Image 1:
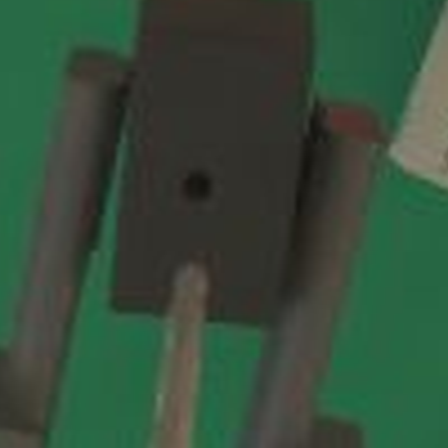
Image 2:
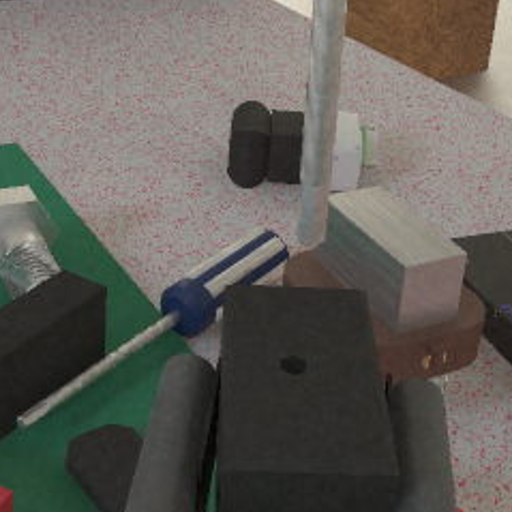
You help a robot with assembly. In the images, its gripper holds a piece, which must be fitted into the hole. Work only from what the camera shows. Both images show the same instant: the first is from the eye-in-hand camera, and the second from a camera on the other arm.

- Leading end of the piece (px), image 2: x=310, y=238
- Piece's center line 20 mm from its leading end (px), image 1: x=183, y=345
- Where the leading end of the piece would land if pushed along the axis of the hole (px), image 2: x=295, y=379
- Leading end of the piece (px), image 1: x=191, y=278
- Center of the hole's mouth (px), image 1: x=197, y=186
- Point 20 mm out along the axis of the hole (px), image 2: x=305, y=255
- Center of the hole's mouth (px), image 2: x=293, y=365
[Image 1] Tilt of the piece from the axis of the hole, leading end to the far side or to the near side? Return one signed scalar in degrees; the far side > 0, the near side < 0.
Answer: -1
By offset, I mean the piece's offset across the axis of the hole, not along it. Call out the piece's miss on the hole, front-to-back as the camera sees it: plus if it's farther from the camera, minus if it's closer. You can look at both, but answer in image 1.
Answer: +3.4 mm
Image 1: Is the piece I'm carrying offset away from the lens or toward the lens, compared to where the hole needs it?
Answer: It's offset away from the lens.
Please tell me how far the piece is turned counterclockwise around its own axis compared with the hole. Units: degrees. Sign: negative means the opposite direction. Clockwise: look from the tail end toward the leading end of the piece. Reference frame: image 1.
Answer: 5
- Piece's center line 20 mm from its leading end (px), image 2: x=321, y=113
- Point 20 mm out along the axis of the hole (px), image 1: x=194, y=239
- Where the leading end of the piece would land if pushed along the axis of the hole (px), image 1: x=195, y=208
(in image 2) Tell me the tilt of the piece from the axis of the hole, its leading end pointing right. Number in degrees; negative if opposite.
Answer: 1
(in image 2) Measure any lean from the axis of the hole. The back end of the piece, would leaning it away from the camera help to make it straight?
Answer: Yes
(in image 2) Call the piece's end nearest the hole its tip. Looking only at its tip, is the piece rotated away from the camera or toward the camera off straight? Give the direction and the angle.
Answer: Away from the camera, 2°
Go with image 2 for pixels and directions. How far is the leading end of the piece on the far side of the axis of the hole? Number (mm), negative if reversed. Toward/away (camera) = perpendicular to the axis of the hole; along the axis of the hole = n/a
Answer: -3.3
